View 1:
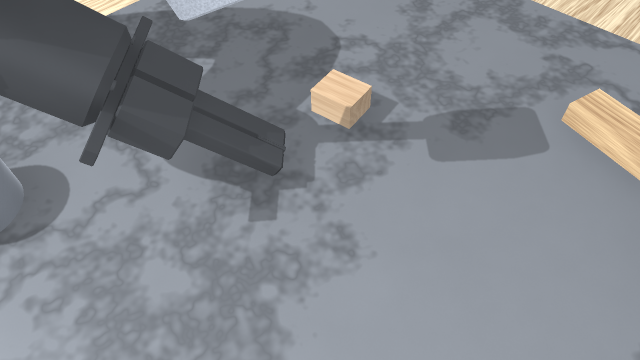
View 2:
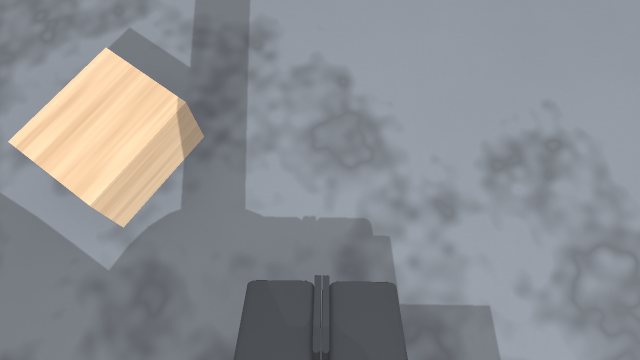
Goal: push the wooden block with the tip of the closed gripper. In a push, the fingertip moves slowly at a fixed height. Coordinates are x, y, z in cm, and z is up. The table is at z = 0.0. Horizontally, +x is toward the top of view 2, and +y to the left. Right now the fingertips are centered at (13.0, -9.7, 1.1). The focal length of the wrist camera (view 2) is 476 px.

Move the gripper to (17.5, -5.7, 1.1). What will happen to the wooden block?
It slides, and turns counterclockwise by about 25° (seen from above).

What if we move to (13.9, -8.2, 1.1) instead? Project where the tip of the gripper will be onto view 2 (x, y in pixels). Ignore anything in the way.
(248, 250)
